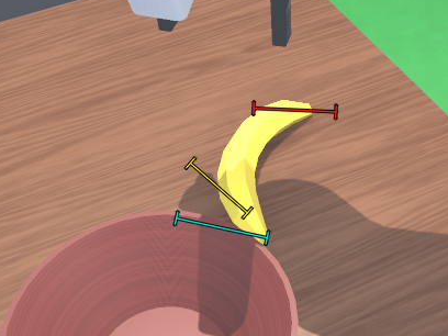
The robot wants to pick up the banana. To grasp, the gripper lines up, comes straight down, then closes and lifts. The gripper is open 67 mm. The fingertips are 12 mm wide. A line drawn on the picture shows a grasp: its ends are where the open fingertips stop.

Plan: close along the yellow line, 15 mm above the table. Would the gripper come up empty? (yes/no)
yes
